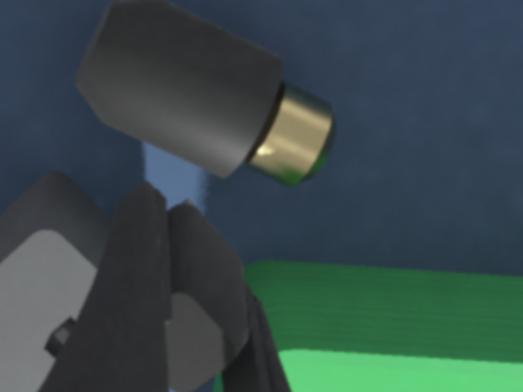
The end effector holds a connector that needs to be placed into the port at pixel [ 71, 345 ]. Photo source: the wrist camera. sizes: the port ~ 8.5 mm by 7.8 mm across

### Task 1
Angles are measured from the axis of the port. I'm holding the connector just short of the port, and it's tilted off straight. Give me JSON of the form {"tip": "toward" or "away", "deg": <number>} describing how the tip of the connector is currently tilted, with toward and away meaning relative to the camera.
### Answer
{"tip": "away", "deg": 3}

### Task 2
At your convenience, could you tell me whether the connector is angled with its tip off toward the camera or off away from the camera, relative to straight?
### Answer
Away

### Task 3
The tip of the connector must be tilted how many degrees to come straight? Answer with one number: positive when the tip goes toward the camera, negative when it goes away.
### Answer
+3°

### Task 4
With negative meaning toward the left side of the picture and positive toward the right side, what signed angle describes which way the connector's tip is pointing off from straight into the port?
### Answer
+4°

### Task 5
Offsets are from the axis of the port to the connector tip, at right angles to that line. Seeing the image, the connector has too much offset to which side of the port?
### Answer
The right

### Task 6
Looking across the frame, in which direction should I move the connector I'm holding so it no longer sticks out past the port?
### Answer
To the left.

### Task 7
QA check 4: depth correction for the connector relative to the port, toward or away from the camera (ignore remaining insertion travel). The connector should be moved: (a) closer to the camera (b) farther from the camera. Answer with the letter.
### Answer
b

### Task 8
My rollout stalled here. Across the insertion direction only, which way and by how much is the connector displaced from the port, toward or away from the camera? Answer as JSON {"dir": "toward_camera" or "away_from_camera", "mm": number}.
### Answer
{"dir": "toward_camera", "mm": 24.5}
